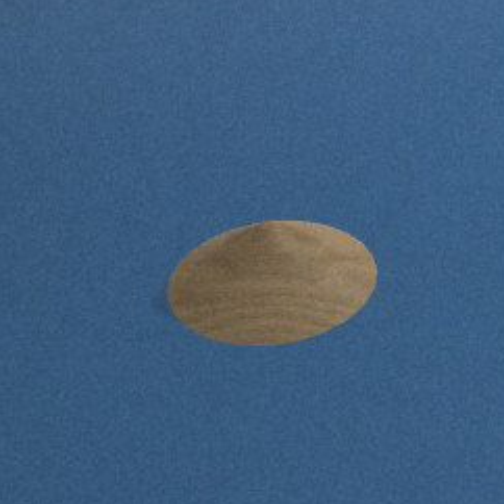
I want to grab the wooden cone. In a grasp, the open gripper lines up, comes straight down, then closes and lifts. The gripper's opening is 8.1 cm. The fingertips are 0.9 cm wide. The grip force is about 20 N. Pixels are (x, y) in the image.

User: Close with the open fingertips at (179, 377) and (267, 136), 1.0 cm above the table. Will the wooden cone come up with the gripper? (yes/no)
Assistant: no
